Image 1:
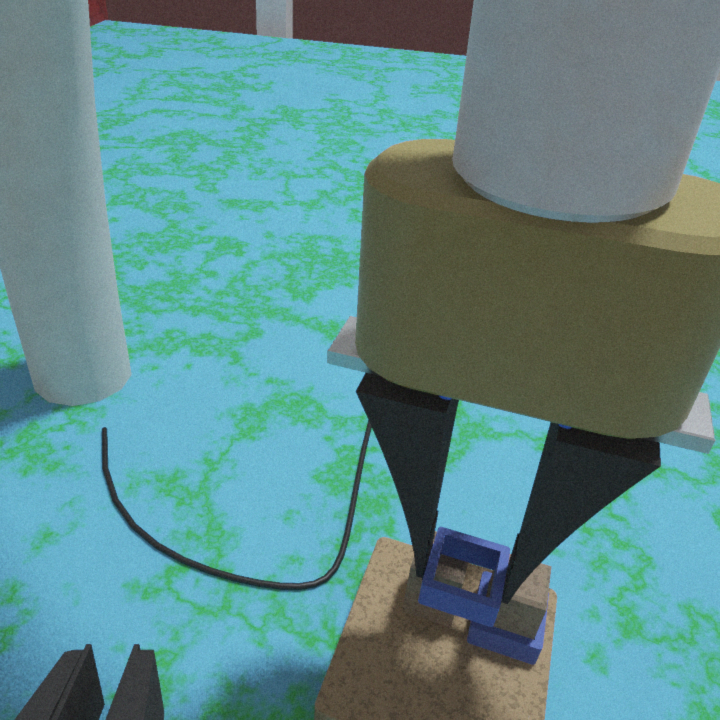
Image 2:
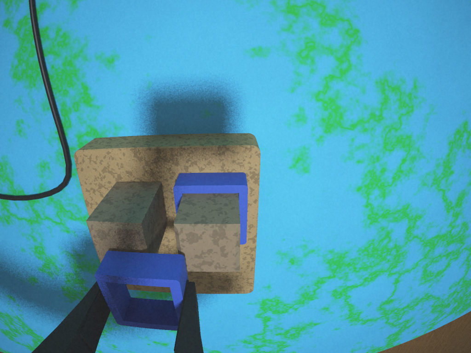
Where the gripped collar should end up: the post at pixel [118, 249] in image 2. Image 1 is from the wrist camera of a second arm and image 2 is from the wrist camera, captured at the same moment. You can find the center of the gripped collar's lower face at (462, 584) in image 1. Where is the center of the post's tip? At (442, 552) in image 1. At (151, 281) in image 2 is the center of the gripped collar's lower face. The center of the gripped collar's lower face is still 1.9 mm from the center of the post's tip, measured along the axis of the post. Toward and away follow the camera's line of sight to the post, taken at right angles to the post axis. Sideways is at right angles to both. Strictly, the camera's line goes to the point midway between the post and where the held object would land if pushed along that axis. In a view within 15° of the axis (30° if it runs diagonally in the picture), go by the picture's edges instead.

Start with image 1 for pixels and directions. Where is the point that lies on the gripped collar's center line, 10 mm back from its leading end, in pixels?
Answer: (466, 569)
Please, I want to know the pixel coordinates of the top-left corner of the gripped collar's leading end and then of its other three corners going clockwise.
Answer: (434, 544), (504, 566), (493, 628), (417, 603)
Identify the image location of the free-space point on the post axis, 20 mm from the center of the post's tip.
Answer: (449, 521)
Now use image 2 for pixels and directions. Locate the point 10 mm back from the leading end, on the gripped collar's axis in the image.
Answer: (145, 300)
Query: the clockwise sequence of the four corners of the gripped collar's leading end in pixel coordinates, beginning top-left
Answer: (105, 249), (184, 253), (192, 306), (125, 301)
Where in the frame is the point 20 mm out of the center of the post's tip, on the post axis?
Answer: (99, 288)
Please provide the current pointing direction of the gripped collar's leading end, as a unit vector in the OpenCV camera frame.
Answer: [-0.02, -0.42, 0.91]
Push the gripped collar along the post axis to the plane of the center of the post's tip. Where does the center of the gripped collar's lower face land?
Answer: (152, 277)
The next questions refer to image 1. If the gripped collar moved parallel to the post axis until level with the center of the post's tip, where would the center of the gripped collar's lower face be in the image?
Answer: (461, 587)
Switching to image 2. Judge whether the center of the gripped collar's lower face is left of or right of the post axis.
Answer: right
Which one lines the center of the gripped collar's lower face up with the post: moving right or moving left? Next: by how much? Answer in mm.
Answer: left, 16 mm
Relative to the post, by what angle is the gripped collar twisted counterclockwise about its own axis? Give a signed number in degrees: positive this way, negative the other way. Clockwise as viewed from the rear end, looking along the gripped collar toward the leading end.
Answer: 0.0
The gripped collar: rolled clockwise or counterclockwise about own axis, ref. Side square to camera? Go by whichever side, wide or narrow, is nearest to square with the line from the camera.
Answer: counterclockwise
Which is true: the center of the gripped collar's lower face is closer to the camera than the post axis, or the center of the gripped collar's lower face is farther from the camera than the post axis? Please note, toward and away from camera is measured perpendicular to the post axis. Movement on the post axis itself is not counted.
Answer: farther
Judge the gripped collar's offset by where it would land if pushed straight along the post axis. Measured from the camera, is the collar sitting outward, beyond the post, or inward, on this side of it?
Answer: Outward
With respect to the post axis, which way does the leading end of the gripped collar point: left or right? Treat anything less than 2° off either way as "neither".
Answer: neither
